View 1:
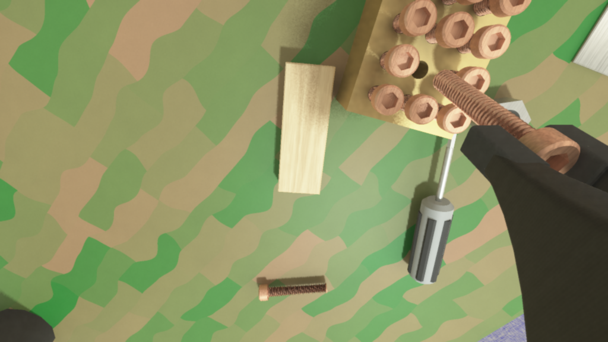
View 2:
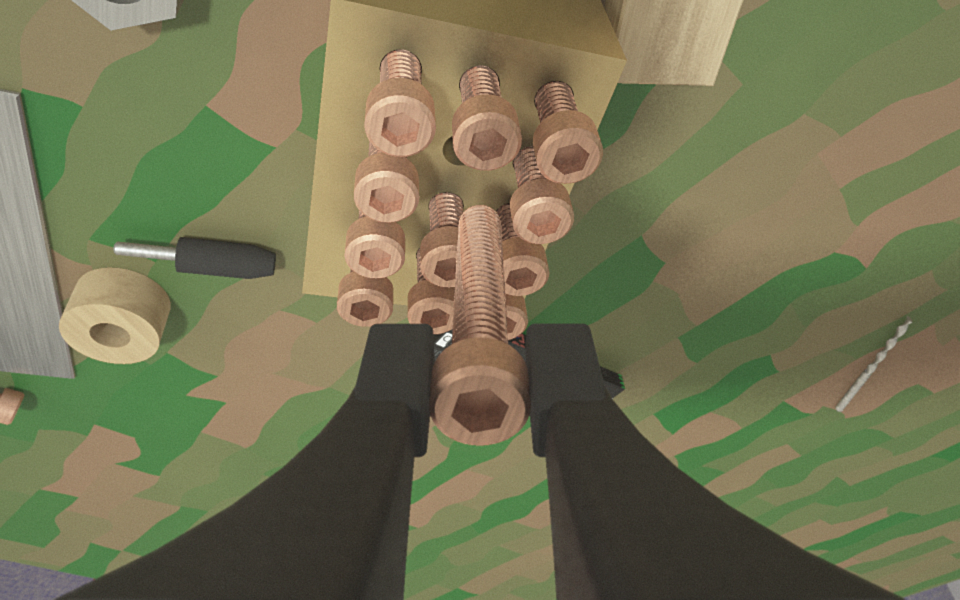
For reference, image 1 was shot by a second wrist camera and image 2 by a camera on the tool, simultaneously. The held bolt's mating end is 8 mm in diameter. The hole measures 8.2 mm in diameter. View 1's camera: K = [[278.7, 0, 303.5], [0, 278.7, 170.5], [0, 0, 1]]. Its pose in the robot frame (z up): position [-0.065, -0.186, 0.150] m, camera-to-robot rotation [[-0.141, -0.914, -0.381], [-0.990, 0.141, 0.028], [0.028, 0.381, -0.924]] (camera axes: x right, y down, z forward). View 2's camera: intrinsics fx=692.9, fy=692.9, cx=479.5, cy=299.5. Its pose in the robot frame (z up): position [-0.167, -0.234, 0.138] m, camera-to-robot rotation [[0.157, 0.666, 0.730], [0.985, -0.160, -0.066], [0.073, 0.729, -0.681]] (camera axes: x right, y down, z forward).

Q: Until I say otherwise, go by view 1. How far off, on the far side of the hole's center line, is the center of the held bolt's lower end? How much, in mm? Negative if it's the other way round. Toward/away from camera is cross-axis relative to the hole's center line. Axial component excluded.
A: -1.8

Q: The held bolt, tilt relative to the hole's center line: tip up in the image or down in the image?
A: Up

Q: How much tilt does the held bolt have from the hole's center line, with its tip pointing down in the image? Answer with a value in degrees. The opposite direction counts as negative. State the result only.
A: -16

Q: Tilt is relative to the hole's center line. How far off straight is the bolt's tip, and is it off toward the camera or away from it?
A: 6°, toward the camera
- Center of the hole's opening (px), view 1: (419,69)
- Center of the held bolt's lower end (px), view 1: (442,79)
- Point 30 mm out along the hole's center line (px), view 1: (452,73)
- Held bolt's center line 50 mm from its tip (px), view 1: (540,154)
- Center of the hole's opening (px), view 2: (461,149)
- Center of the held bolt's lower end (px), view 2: (479,223)
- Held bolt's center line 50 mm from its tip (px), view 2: (479,390)
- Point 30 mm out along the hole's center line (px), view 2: (470,243)
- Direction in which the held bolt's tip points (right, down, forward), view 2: [0.00, -0.51, 0.86]
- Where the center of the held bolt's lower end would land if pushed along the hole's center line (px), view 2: (470,140)
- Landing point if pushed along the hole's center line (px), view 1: (414,75)

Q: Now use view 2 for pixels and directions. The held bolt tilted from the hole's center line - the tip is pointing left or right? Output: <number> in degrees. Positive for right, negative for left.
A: +3

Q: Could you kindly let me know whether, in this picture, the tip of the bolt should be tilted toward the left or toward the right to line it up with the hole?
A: The tip should be tilted toward the left.
